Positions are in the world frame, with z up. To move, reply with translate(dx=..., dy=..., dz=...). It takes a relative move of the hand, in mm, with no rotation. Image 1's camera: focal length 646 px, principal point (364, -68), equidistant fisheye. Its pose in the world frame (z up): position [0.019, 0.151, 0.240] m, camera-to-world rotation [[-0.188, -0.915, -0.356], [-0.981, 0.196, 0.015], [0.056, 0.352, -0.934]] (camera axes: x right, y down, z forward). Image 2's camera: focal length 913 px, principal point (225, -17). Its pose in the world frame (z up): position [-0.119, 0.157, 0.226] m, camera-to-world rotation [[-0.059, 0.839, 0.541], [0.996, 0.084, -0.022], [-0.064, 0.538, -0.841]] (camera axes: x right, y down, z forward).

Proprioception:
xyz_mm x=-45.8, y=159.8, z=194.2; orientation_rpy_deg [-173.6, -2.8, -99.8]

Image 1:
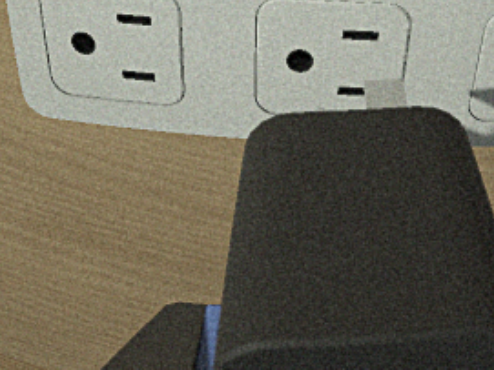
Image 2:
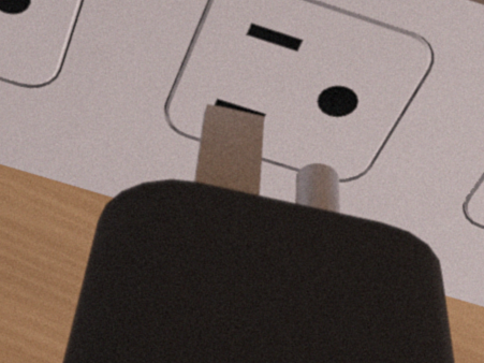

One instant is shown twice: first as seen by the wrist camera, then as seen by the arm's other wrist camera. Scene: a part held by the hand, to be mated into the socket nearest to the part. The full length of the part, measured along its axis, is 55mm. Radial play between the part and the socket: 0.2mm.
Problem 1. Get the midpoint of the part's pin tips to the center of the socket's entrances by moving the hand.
translate(dx=1.6, dy=3.3, dz=-15.6)

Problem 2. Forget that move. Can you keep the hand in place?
translate(dx=0.0, dy=0.0, dz=0.0)
